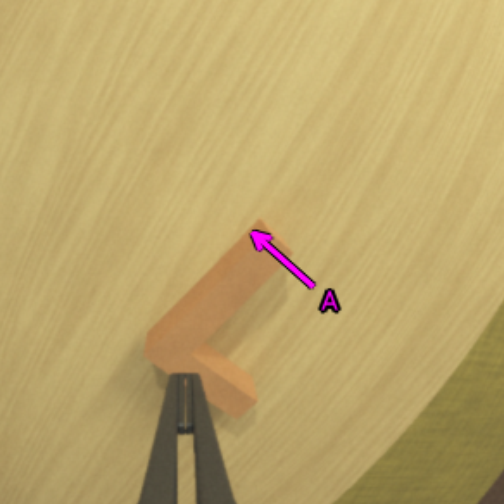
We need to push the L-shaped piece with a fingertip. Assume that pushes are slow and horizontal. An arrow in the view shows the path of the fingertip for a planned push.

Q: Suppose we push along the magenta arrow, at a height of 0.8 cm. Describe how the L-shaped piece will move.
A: It slides, and turns counterclockwise by about 20° (seen from above).
